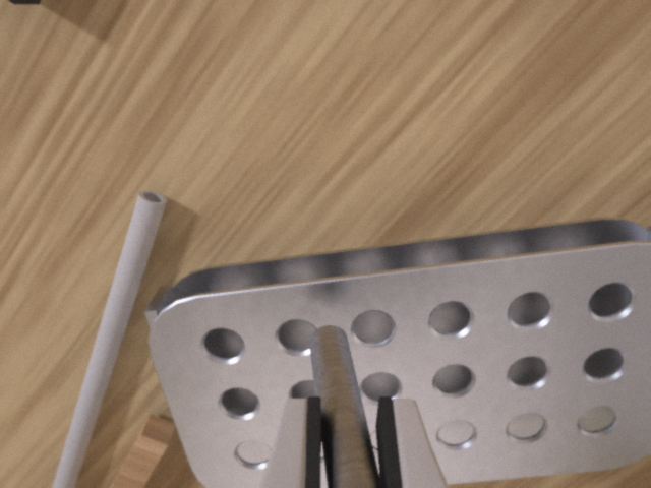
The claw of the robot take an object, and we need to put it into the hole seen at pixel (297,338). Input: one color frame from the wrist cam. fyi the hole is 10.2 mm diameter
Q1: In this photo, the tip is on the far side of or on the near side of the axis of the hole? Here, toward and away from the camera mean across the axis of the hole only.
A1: near side

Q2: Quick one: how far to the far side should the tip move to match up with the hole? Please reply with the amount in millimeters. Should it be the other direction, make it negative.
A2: 7.6

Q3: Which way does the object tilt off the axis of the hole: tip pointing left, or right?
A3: left

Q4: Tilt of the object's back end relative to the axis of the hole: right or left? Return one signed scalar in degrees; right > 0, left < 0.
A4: 7

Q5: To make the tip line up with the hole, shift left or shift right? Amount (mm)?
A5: 7.6 mm left

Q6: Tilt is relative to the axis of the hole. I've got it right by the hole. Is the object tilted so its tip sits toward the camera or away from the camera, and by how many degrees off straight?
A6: Tip toward the camera, 3°

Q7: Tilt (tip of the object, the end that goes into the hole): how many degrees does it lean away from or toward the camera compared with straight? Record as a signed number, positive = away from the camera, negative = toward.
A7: -3°

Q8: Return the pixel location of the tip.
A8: (328, 340)

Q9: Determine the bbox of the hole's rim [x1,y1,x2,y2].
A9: [277, 321, 316, 353]

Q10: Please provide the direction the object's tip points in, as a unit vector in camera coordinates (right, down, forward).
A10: [-0.11, -0.48, 0.87]

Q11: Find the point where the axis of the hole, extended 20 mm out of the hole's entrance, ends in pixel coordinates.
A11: (291, 391)

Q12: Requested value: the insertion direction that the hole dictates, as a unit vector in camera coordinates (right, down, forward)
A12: [0.01, -0.43, 0.90]

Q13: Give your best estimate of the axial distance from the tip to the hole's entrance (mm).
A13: 10.8

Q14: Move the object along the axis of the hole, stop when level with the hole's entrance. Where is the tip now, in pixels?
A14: (328, 315)
